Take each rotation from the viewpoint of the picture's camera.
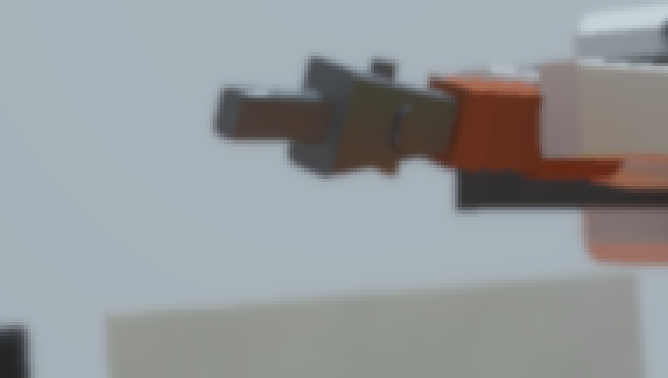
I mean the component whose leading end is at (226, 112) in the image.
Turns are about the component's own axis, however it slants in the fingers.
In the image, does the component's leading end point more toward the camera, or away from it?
toward
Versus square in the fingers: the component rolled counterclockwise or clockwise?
clockwise
